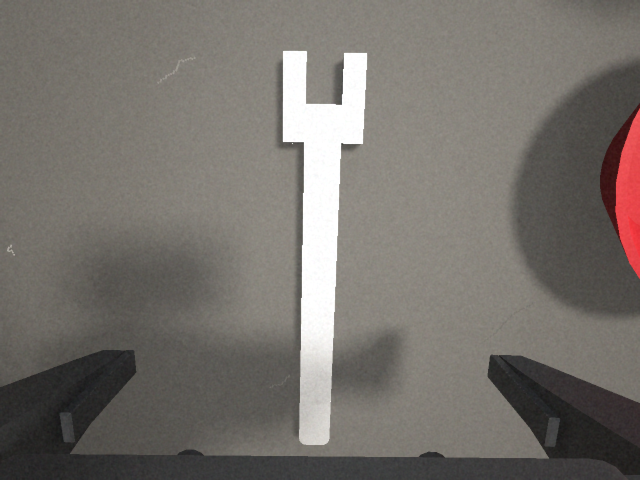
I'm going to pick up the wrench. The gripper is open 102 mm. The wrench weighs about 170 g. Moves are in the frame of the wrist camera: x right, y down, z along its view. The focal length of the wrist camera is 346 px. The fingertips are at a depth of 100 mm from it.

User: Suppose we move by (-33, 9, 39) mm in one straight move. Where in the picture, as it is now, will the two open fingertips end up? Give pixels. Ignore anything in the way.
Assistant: (104, 349) and (359, 352)

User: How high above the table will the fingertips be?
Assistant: 18 mm

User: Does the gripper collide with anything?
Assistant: No.

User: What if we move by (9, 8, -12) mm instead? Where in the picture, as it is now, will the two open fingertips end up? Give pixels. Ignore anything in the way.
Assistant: (146, 406) and (543, 410)

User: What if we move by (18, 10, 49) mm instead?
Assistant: (238, 344) and (474, 347)

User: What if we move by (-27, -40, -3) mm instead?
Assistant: (34, 222) and (397, 228)
